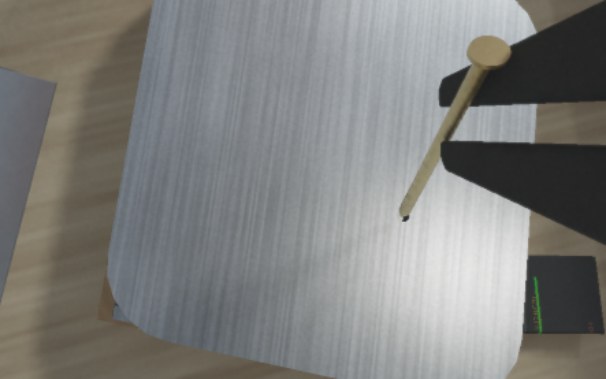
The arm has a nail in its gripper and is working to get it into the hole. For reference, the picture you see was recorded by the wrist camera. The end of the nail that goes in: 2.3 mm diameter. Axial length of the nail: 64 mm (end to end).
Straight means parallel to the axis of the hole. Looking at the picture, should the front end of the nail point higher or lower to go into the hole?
higher

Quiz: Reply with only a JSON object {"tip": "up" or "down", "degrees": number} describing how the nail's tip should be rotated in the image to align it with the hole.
{"tip": "up", "degrees": 18}

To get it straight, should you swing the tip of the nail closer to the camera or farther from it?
closer

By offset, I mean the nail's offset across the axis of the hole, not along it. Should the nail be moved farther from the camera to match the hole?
Yes
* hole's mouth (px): [403, 215]
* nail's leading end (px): [401, 216]
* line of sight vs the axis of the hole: 22 degrees
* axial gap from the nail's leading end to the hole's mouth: 2 mm
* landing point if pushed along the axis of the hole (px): [397, 217]
